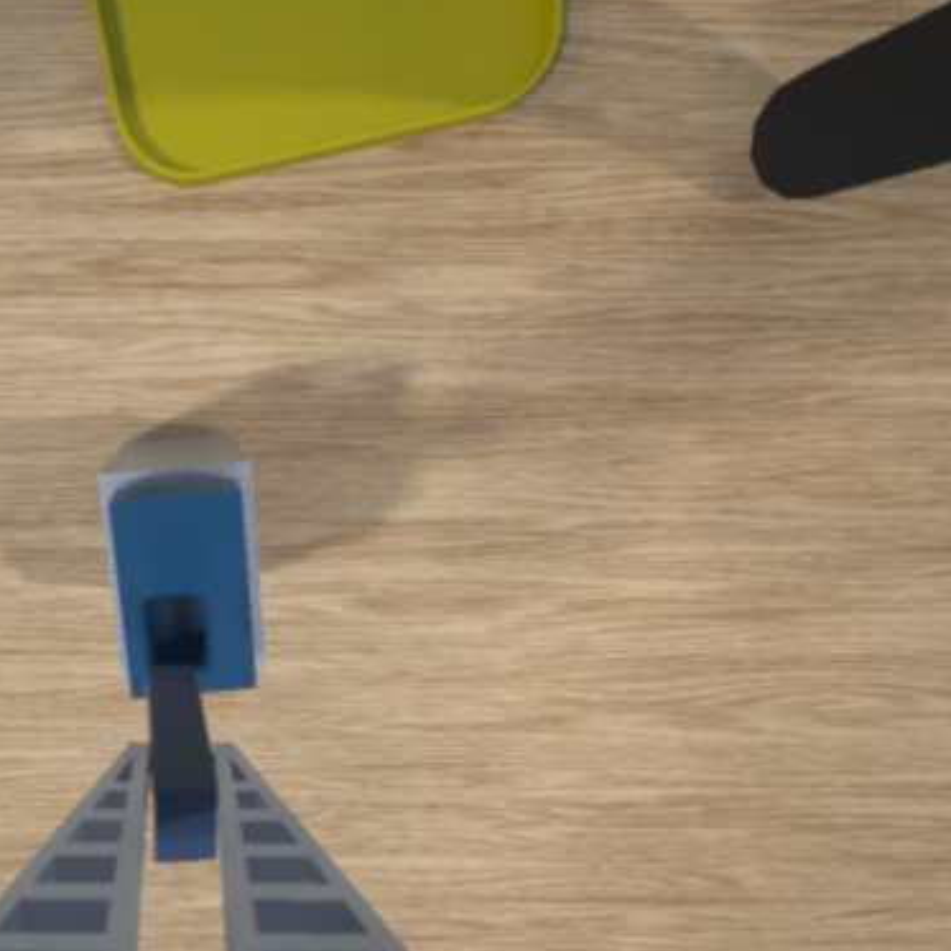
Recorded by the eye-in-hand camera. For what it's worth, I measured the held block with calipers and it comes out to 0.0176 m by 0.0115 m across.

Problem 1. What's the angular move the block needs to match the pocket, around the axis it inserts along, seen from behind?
6 degrees counterclockwise
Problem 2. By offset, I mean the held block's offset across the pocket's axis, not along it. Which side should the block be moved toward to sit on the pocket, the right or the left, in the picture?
right
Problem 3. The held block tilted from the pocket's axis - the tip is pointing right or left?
Left
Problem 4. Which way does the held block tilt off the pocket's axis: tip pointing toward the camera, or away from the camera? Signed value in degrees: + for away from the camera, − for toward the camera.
-6
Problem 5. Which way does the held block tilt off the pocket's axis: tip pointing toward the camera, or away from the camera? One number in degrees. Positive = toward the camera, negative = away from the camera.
+6
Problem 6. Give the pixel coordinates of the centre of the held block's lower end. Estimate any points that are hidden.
[170, 697]
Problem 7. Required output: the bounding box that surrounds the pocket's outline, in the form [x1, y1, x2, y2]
[143, 596, 209, 675]
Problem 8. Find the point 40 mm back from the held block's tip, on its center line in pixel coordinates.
[185, 814]
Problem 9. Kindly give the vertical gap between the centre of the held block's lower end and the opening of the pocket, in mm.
37 mm
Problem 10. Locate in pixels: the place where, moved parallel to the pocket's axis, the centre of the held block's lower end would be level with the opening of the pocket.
[172, 639]
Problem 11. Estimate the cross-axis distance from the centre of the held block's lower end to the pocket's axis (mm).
2 mm
